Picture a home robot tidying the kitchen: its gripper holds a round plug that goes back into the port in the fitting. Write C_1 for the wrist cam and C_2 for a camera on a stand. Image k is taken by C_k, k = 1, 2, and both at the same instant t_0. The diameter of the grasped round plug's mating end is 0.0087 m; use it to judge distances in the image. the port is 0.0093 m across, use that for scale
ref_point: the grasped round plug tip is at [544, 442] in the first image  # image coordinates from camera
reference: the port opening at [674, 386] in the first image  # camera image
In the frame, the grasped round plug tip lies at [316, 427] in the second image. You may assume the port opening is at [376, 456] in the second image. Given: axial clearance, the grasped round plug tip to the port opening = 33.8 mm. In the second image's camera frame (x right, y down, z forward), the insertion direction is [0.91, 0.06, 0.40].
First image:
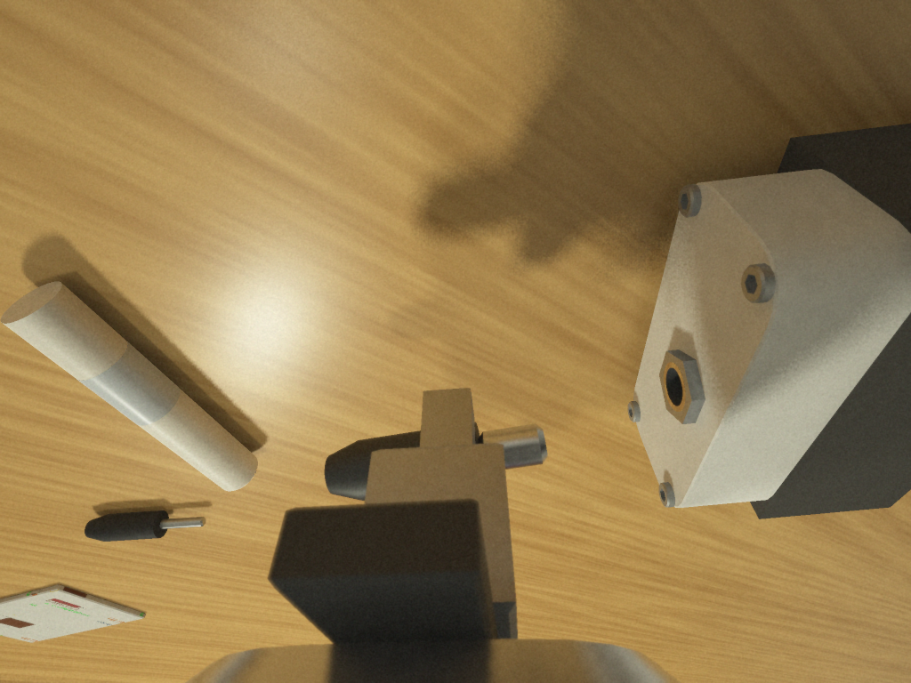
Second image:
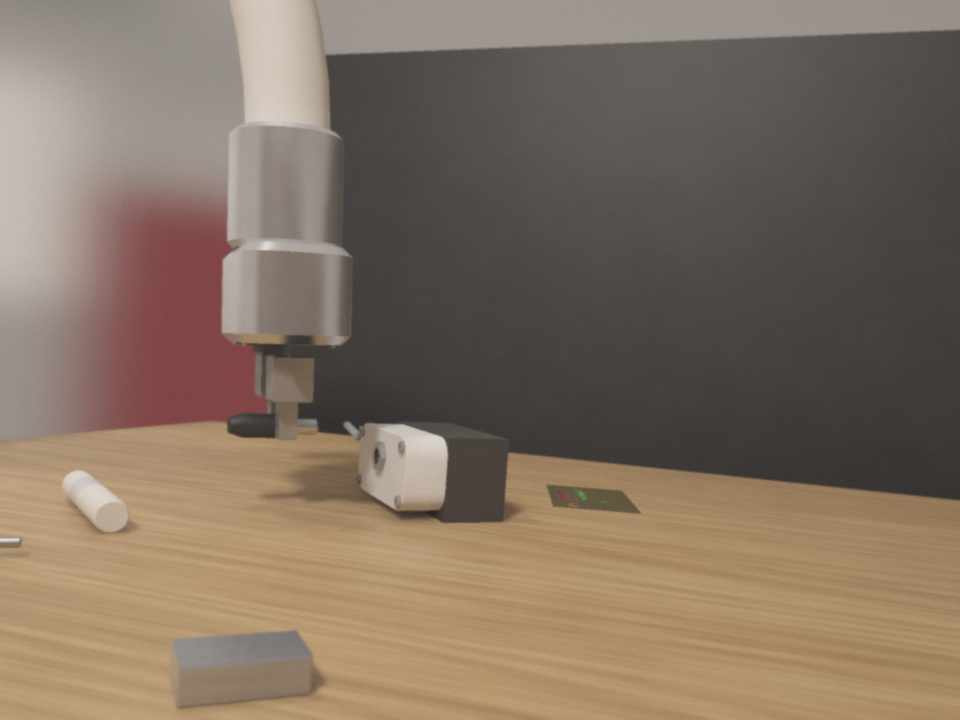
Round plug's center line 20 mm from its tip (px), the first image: [453, 456]
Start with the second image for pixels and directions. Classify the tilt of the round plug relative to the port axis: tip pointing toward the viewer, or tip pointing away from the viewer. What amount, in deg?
5° away
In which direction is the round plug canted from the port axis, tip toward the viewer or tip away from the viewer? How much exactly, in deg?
5° away
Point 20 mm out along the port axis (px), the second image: [341, 455]
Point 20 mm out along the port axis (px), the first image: [590, 395]
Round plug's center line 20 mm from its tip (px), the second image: [281, 426]
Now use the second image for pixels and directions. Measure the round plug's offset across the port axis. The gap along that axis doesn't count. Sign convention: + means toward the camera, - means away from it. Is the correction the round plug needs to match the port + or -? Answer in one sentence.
The correction is +.
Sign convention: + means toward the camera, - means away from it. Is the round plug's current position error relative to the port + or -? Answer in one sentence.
The error is -.
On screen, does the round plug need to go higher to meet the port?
No
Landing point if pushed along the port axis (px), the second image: [375, 429]
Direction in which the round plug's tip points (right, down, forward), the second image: [0.87, 0.06, 0.48]
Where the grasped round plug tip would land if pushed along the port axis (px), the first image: [704, 427]
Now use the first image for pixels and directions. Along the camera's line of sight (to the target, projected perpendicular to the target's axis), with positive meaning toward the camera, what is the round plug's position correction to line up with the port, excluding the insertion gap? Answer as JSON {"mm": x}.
{"mm": -12.1}
